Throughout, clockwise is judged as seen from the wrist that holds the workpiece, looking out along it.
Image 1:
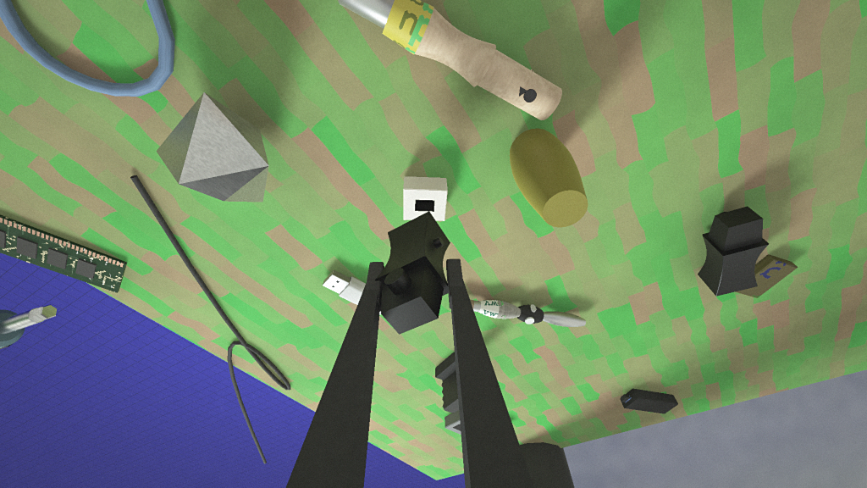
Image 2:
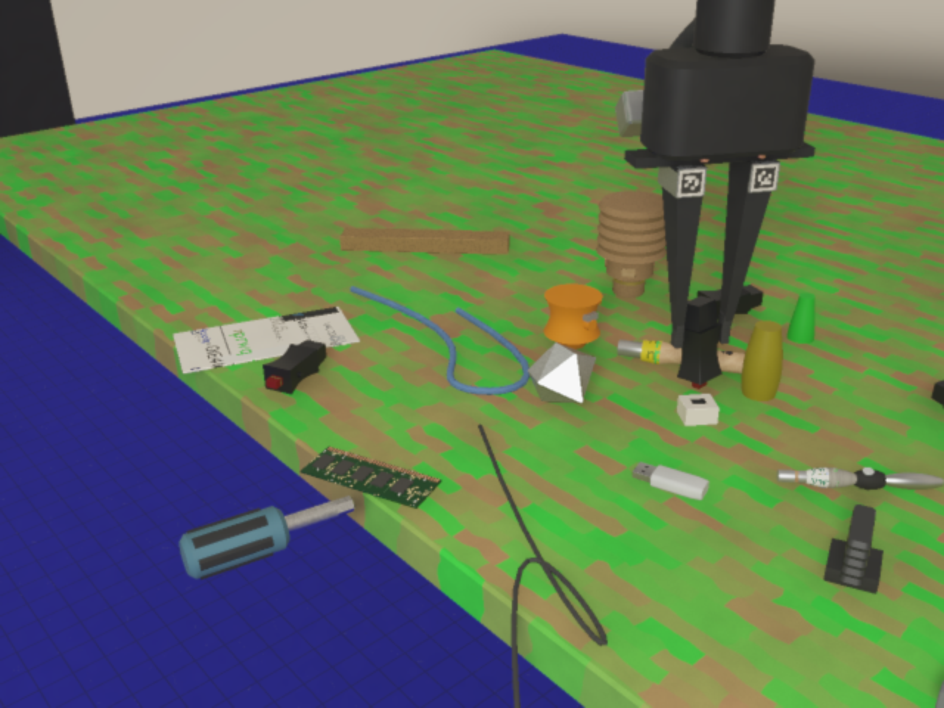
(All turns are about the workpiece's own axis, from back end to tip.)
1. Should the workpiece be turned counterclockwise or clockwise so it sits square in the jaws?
clockwise
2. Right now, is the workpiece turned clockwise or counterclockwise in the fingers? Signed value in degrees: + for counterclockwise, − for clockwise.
28.9
